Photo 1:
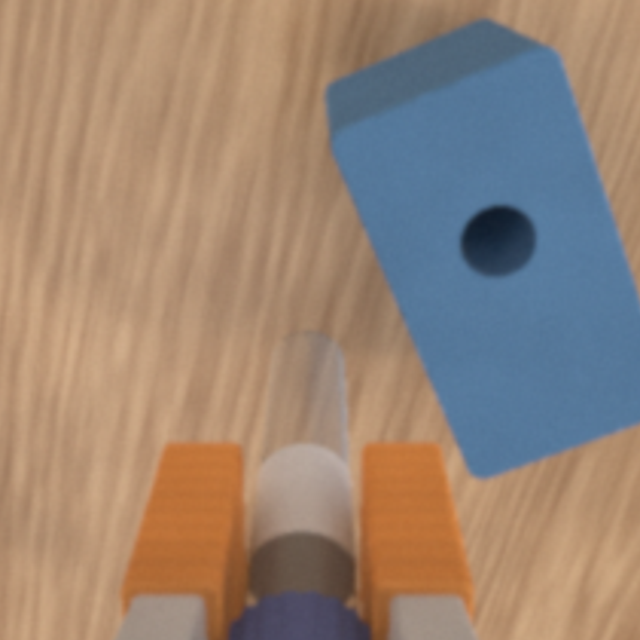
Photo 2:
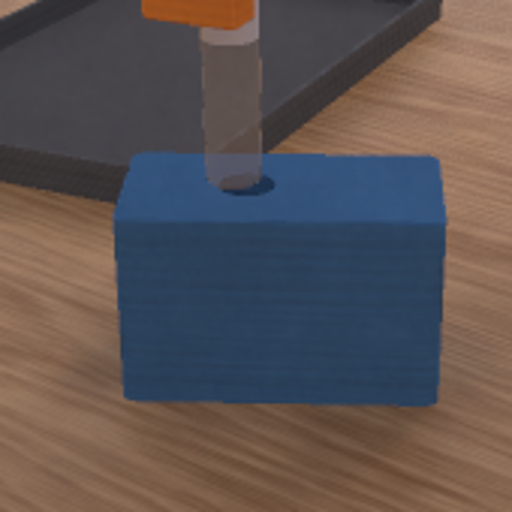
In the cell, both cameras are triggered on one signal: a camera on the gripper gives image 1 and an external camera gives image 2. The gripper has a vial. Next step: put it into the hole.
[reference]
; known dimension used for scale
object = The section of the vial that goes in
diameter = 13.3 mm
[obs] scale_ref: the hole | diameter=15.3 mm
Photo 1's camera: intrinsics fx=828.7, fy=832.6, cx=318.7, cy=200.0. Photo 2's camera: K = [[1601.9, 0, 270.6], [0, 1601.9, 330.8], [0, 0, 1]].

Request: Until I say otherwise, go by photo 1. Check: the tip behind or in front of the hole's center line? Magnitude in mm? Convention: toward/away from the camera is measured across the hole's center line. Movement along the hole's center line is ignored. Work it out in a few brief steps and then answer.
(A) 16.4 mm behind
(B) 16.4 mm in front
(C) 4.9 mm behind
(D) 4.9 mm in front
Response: Photo 1: tip at (307, 361), hole at (498, 241)
Photo 2: tip at (234, 179), hole at (246, 184)
Let g be the gap along the axis, d the offset away from photo 1's camera, and s the offset to the right in photo 1
s ≈ -40.8 mm
In photo 1 it looks 0.8 mm out along the axis: 0.41 g + 0.87 d + 0.27 s = 0.8
In photo 2 it looks 1.2 mm out along the axis: 0.92 g - 0.07 d + 0.38 s = 1.2
Solving: g = 18.5 mm, d = 4.9 mm
Final answer: C
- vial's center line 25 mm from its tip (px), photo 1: (305, 442)
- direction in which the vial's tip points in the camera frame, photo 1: [0.00, -0.31, 0.95]
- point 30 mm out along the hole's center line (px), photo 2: (244, 76)
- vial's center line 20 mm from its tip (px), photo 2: (231, 99)
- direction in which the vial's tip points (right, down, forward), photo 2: [0.02, 0.87, 0.48]
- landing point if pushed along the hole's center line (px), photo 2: (235, 251)
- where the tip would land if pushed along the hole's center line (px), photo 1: (307, 316)
